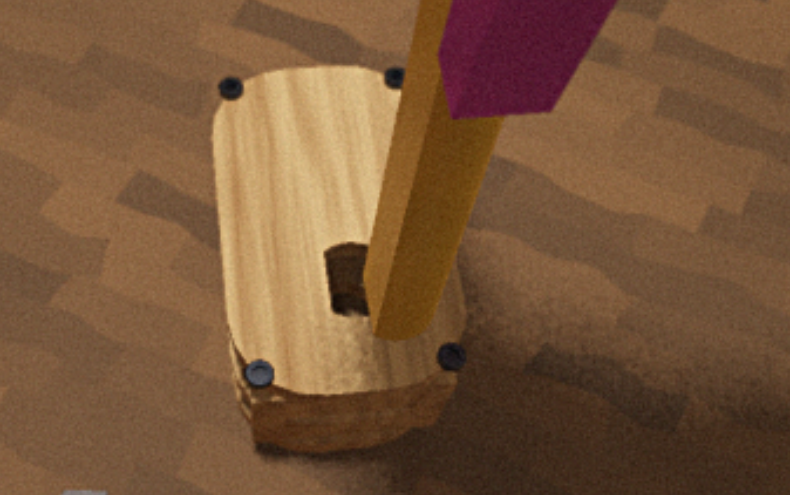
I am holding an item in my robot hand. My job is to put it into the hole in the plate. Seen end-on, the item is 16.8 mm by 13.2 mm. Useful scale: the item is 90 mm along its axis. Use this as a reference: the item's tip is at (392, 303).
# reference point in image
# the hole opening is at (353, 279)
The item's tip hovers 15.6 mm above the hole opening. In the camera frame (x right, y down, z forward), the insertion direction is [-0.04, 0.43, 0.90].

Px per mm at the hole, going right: 4.6
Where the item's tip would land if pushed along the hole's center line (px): (382, 335)
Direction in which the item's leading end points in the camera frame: [-0.05, 0.52, 0.85]
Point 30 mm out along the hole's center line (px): (368, 205)
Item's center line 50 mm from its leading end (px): (441, 124)
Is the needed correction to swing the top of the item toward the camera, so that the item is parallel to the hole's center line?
Yes
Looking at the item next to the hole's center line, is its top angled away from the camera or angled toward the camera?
Away
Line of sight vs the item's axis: 33°
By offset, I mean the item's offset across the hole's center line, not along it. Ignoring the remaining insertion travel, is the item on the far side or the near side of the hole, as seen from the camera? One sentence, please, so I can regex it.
It is on the near side.
